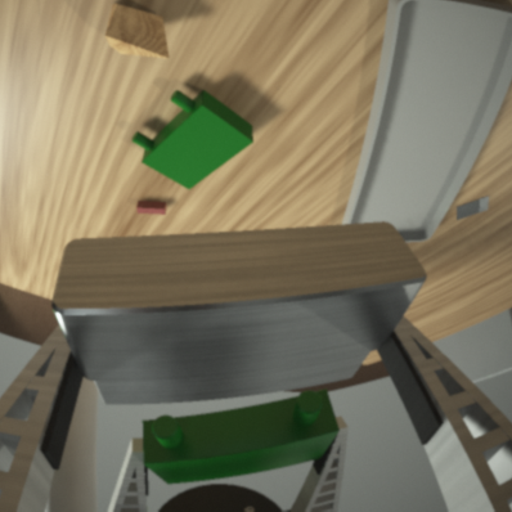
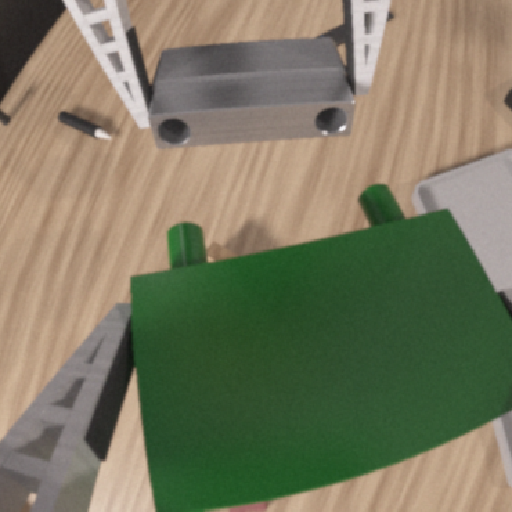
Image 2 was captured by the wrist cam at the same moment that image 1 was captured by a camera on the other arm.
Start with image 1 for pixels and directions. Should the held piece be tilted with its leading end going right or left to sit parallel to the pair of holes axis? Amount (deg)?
right, 8°
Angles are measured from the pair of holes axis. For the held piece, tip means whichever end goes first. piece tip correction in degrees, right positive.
8
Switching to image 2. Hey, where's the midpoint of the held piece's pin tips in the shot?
(282, 212)
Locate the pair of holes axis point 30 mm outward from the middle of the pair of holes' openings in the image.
(258, 211)
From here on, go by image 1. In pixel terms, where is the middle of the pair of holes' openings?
(231, 372)
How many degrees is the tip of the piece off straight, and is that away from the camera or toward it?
3°, toward the camera
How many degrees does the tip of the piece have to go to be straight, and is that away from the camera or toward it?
3°, away from the camera
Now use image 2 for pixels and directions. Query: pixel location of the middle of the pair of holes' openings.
(252, 125)
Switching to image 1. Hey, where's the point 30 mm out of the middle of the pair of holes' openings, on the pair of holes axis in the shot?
(220, 417)
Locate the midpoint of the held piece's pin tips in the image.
(237, 416)
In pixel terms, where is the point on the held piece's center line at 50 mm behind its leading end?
(241, 454)
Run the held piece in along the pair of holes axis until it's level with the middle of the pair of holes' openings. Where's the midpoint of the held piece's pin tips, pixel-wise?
(253, 370)
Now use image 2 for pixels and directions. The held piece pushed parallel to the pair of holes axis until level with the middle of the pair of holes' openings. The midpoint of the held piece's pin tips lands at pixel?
(271, 124)
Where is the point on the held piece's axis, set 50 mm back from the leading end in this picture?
(355, 438)
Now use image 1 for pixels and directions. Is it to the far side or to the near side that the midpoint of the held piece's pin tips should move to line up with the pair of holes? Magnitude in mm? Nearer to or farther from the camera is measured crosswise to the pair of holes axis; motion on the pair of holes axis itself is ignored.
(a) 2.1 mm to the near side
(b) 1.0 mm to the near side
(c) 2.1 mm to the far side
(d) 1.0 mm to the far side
a
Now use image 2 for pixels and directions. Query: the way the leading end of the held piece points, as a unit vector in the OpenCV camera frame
[-0.22, -0.73, 0.65]
